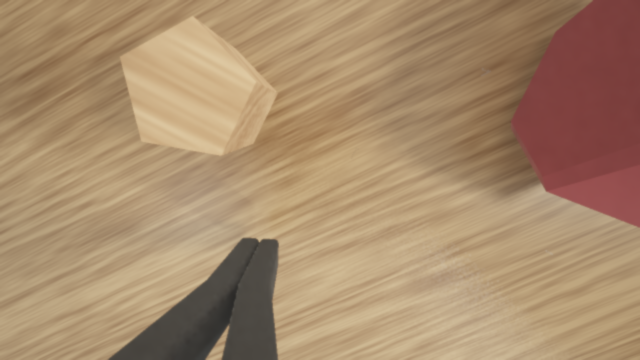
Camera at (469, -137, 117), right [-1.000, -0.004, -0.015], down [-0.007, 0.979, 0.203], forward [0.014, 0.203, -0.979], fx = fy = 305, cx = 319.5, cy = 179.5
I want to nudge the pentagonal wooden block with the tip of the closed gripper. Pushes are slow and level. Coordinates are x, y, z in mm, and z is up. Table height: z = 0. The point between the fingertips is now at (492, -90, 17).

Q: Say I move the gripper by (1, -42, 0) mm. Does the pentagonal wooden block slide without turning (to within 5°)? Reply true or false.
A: false

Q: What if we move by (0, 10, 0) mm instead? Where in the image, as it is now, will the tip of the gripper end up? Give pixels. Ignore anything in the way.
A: (259, 278)
